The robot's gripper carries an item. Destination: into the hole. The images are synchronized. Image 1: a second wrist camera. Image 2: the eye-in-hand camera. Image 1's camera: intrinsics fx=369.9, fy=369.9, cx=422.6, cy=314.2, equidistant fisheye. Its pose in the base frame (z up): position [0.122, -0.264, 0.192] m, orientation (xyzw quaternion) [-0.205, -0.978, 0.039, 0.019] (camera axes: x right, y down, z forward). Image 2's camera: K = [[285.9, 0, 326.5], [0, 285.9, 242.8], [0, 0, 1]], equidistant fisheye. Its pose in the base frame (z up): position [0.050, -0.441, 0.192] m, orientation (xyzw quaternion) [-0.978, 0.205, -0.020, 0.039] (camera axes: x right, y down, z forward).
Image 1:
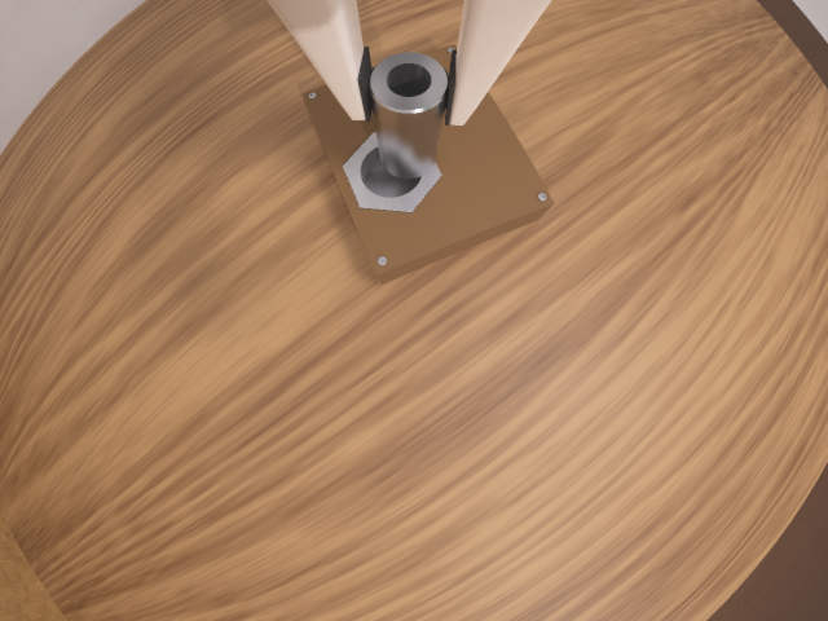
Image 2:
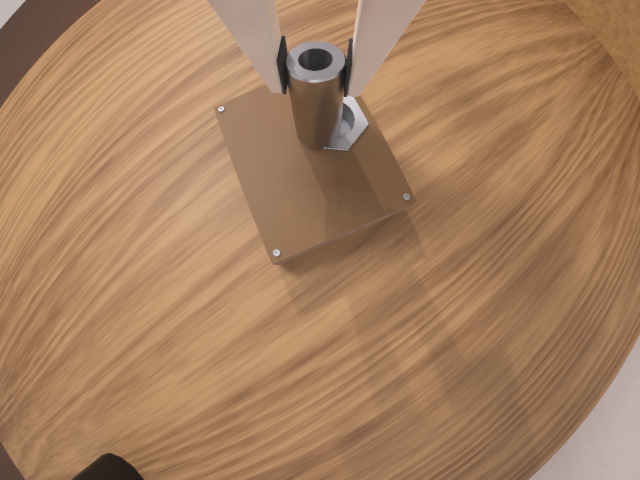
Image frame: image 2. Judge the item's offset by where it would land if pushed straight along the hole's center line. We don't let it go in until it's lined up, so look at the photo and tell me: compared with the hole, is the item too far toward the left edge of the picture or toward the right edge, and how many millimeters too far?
Toward the left edge, 8 mm
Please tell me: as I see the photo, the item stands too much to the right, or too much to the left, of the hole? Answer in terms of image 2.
Too much to the left
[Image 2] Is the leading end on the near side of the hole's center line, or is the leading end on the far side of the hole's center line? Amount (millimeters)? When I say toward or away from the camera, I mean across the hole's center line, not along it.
Near side, 9 mm
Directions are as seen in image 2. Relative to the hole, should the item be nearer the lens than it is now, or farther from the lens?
Farther
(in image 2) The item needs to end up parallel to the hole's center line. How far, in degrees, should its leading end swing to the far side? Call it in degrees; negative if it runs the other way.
+4
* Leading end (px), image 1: (408, 153)
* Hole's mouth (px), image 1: (391, 169)
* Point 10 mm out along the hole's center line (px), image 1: (390, 160)
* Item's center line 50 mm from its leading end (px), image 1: (408, 102)
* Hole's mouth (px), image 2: (331, 118)
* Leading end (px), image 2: (318, 129)
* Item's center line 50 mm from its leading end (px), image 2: (316, 80)
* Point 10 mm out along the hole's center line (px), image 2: (331, 111)
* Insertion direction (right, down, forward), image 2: [-0.02, 0.08, 1.00]
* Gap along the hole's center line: 1 mm
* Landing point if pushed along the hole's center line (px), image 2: (318, 130)
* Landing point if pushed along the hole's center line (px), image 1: (408, 154)
